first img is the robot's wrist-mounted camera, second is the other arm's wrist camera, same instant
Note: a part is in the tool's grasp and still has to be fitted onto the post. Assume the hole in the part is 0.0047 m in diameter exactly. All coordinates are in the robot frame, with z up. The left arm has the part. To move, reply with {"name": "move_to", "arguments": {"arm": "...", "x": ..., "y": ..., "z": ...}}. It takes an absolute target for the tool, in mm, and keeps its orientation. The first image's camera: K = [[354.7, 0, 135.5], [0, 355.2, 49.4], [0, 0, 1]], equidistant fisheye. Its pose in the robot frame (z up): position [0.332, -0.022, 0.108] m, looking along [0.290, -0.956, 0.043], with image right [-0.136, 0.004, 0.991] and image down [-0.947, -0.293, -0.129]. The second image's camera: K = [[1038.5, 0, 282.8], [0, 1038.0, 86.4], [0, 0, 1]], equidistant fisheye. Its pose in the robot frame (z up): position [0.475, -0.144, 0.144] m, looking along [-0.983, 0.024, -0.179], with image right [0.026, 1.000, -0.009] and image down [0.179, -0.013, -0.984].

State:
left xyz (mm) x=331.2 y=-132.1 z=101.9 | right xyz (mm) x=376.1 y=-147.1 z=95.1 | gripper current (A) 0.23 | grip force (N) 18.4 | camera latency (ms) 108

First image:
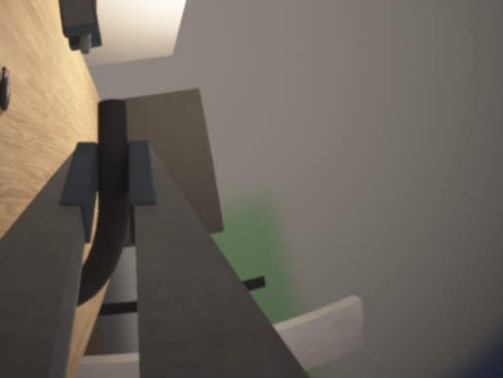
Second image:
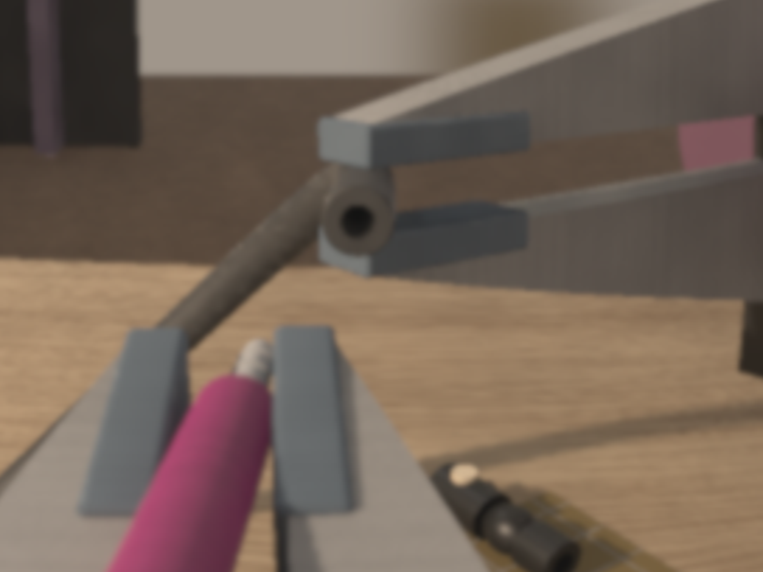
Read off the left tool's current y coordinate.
-132.1

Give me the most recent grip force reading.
18.4 N

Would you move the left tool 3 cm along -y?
{"name": "move_to", "arguments": {"arm": "left", "x": 331.2, "y": -162.1, "z": 101.9}}
